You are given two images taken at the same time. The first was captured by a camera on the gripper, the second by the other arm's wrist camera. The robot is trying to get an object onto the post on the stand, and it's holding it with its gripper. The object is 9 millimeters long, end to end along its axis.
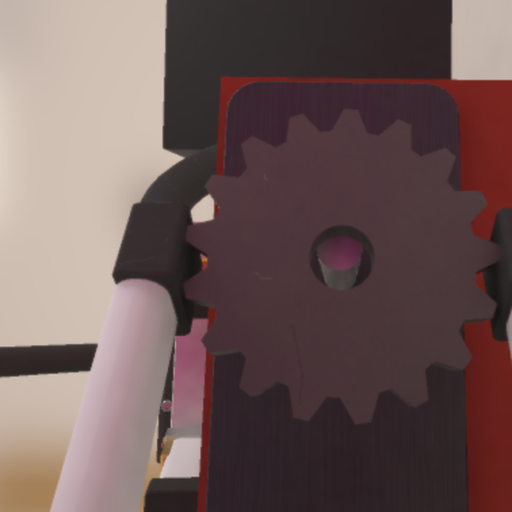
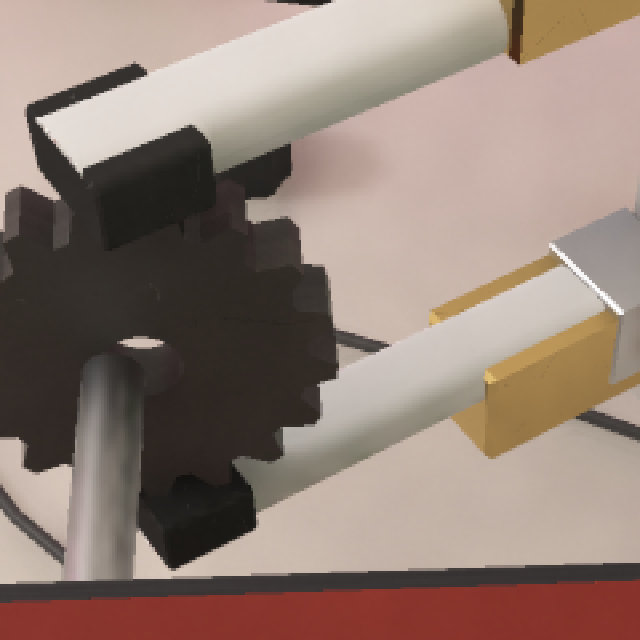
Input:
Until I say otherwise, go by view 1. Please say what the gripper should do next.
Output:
Tilt the object's rear end 3° toward the bottom of the picture, pivoting on its leading end. Move the object 4 mm toward the top of the picture. Then slide it straight on.
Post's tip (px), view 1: [339, 247]
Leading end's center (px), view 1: [341, 266]
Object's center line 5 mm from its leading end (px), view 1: [341, 261]
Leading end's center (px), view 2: [142, 367]
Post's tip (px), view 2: [114, 375]
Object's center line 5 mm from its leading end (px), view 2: [142, 341]
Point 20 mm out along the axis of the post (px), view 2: [122, 272]
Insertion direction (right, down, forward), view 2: [0.04, 0.83, -0.55]
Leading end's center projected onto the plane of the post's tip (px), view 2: [141, 376]
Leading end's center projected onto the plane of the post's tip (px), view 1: [341, 267]
